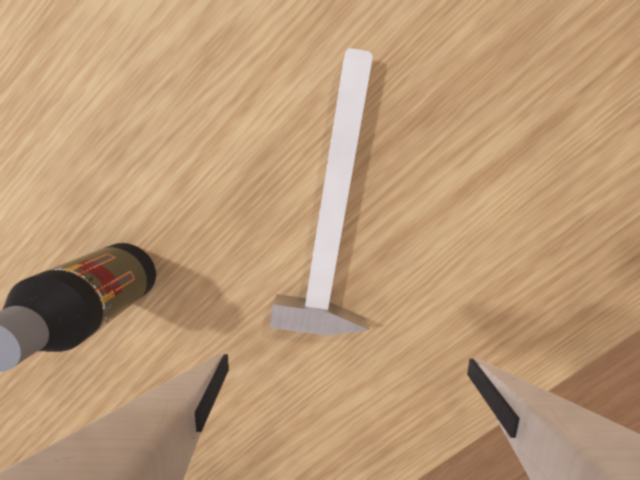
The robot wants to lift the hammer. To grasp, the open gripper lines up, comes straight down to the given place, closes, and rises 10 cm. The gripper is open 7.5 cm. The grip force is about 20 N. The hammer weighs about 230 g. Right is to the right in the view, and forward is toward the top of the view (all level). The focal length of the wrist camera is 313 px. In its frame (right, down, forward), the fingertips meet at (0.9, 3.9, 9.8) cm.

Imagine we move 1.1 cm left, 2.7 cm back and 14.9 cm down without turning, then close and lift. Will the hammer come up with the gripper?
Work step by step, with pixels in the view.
Open fingertips: (270, 276) and (364, 278)
Their height above the table: 1.1 cm
Way in: clear.
The fingers overlap it by 0.4 cm from their tips.
Width at the pads: 1.8 cm
Once gripped, the pads press on it about 5° from head-on.
Weight: about 230 g
Center of mass: (314, 300), 2.1 cm horizontally from the middle of where it's gripped
The pads can hold that.
Answer: Yes.
